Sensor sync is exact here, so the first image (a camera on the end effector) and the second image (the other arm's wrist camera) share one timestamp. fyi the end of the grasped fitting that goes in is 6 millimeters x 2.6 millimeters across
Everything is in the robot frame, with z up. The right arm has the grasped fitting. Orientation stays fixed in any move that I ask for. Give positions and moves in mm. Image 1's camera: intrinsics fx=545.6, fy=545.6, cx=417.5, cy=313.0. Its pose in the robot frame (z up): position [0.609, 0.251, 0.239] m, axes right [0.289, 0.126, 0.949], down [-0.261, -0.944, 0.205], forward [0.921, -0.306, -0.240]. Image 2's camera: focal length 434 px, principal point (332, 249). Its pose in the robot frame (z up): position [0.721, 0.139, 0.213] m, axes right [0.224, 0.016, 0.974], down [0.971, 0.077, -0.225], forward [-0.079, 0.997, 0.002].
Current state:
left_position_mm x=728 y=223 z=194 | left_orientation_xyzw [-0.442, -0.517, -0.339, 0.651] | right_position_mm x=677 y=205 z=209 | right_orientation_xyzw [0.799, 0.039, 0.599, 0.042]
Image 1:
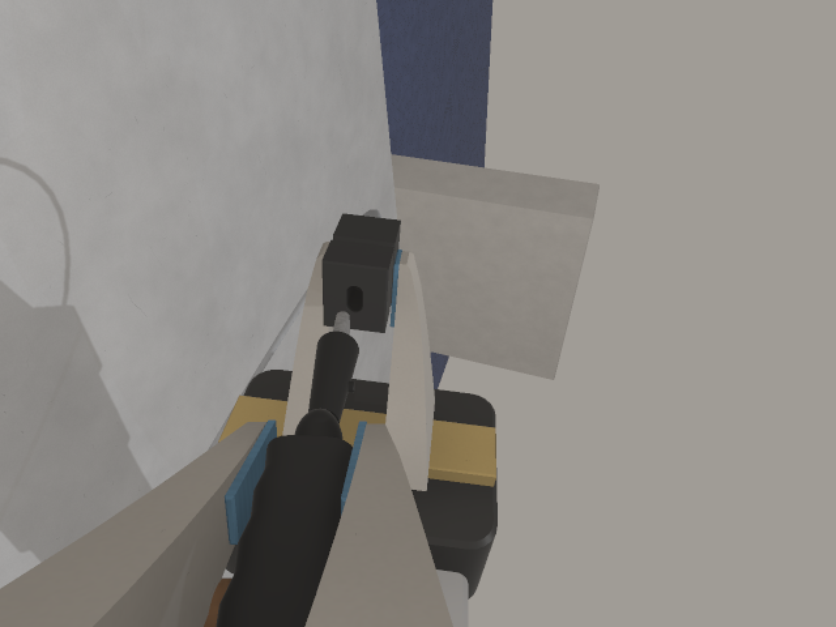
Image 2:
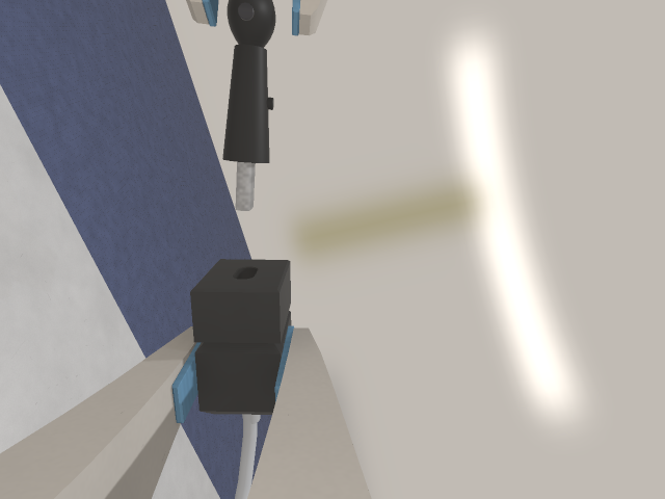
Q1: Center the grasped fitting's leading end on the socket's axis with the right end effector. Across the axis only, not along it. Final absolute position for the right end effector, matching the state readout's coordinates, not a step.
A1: x=678 y=203 z=209
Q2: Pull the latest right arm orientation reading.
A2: [0.799, 0.039, 0.599, 0.042]
